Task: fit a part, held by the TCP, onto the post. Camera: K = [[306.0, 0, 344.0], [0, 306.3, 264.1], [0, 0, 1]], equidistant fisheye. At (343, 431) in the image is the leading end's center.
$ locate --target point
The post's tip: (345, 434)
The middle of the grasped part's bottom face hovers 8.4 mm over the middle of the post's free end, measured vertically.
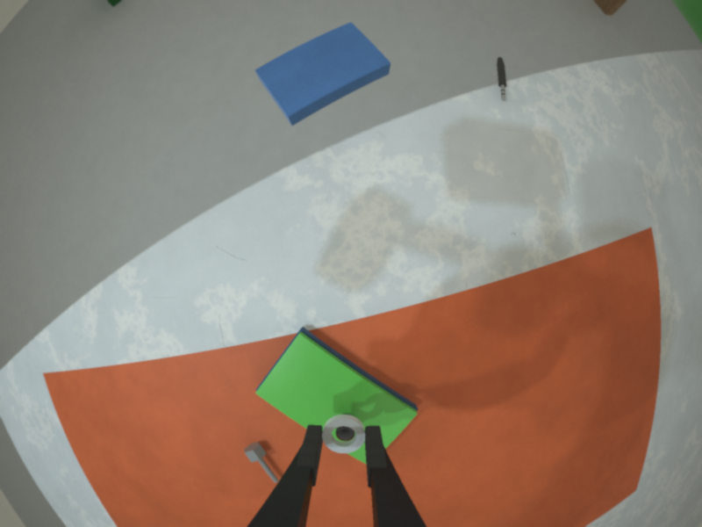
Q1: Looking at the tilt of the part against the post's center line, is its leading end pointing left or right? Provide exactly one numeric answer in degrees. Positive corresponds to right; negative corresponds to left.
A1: 0
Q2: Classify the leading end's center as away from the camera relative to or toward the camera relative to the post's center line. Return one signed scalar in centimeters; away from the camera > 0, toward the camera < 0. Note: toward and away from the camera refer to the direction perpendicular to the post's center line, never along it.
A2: -0.7
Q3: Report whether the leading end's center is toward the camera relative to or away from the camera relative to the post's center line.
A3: toward
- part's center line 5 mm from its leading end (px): (343, 436)
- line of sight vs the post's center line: 31 degrees
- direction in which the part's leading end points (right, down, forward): [0.02, 0.01, 1.00]
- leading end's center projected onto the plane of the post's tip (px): (344, 424)
